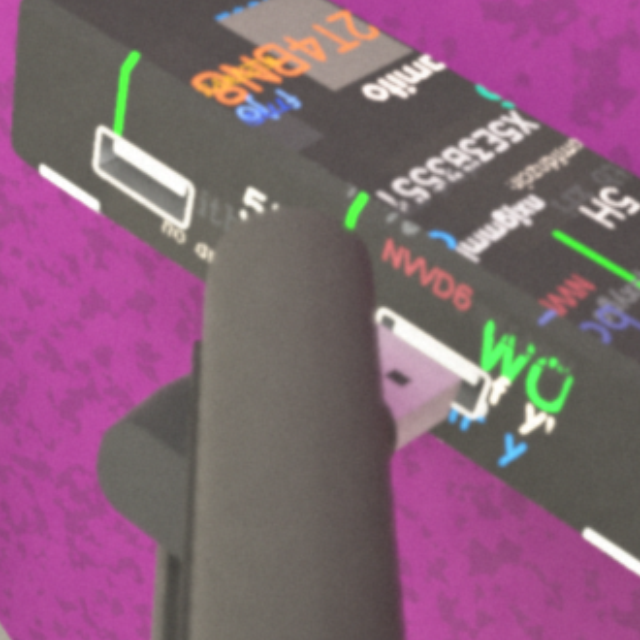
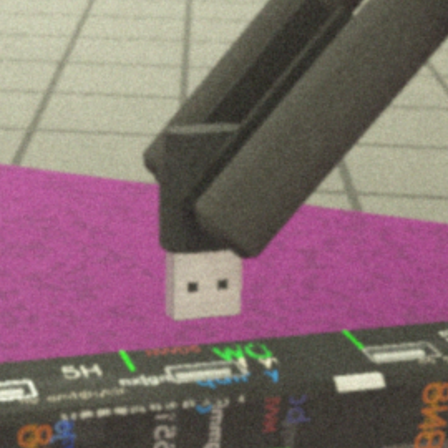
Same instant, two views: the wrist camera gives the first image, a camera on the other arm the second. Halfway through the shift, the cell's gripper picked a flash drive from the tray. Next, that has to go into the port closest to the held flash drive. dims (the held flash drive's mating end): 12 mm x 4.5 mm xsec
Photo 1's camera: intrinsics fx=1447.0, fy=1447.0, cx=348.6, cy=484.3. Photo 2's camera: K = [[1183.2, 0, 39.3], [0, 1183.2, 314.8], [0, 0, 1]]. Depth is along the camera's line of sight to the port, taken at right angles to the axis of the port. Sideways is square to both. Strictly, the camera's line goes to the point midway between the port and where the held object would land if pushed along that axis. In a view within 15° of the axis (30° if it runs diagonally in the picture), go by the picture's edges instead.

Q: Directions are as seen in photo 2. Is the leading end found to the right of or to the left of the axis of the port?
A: left
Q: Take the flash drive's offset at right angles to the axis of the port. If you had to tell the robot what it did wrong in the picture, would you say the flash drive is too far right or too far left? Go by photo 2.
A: I'd say it's too far left.
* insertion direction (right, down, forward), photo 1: [0.58, -0.48, 0.66]
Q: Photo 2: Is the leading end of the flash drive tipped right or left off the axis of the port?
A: right
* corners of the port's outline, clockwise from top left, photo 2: [166, 368], [234, 362], [244, 374], [175, 381]
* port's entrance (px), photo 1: [428, 363]
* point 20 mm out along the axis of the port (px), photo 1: [299, 462]
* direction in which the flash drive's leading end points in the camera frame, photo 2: [0.03, 0.95, 0.30]
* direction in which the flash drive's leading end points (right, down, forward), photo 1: [0.56, -0.37, 0.74]
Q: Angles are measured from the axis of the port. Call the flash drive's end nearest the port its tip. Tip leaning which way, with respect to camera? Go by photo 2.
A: Toward the camera.
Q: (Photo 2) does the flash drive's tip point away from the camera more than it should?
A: no
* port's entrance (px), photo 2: [205, 371]
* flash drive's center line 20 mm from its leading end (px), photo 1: [264, 441]
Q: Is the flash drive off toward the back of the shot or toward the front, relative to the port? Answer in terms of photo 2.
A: Toward the back
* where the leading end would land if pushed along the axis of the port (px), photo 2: [199, 356]
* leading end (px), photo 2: [203, 314]
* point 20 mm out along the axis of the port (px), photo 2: [214, 262]
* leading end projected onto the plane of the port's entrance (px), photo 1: [451, 324]
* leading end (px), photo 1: [401, 361]
